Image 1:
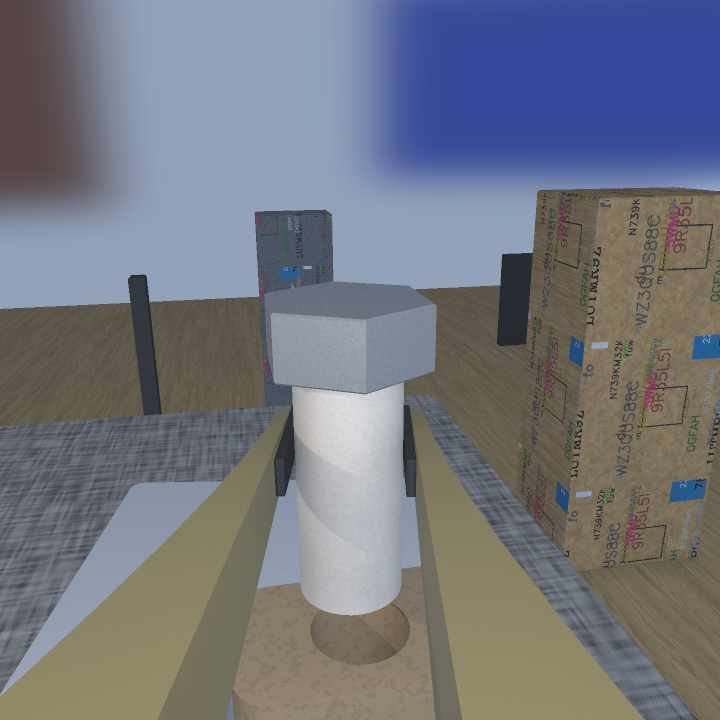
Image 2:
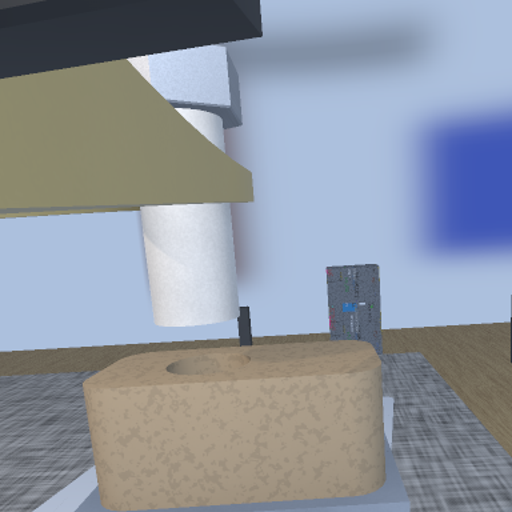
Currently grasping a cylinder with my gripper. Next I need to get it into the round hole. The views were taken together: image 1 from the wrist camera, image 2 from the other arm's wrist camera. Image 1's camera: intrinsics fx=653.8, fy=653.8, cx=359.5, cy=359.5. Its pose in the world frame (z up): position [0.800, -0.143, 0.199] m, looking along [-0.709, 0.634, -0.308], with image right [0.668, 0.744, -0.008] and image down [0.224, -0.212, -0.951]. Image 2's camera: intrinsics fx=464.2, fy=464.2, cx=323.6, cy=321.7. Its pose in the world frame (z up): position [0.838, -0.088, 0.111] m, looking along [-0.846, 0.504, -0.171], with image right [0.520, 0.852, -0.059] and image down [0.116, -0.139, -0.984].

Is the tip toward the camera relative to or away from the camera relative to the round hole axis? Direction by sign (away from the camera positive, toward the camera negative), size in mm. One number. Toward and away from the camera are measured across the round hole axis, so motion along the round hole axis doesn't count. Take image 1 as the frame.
0
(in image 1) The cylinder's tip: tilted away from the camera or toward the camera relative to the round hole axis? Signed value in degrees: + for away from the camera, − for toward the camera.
0
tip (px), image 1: [350, 581]
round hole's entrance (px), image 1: [360, 627]
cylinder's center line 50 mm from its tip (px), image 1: [348, 407]
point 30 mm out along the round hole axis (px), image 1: [359, 532]
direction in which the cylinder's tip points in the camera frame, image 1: [0.01, 0.95, 0.31]
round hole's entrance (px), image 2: [209, 363]
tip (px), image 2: [198, 318]
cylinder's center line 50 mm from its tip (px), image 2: [181, 159]
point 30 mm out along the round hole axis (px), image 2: [199, 272]
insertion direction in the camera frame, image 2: [0.06, 0.98, 0.17]
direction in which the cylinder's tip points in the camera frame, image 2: [0.06, 0.98, 0.17]
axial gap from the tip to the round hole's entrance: 15 mm
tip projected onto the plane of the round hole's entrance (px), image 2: [202, 362]
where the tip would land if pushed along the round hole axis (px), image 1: [351, 626]
